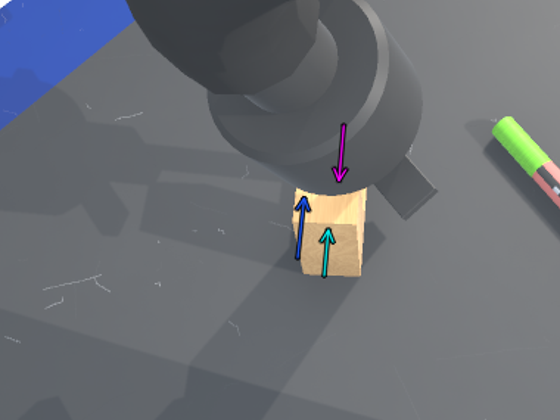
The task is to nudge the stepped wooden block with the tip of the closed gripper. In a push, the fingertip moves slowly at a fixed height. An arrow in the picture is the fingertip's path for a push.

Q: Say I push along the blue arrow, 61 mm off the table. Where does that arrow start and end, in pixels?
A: From [297, 258] to [304, 198]

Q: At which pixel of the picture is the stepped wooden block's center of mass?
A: [332, 215]

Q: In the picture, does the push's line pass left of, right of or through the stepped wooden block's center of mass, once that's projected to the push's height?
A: Left of it

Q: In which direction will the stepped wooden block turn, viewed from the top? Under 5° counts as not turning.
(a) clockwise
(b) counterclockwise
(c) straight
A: a
